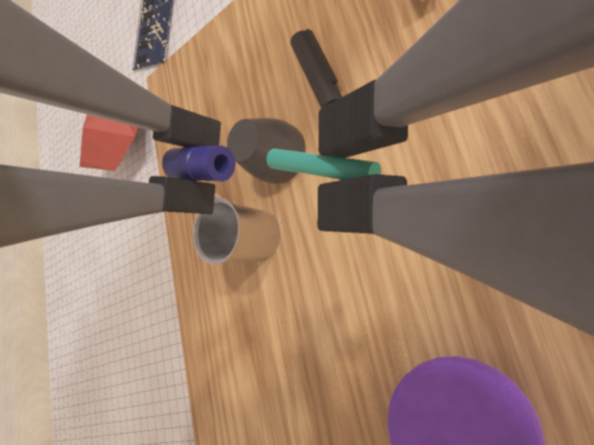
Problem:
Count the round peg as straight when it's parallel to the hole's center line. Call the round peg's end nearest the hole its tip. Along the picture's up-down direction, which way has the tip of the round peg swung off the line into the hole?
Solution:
Upward
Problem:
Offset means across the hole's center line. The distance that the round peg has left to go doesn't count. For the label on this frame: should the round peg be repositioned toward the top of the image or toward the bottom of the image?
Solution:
Bottom
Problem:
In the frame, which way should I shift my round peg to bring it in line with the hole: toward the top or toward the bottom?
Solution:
bottom
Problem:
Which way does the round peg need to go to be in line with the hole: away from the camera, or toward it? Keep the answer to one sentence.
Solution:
It needs to go away from the camera.
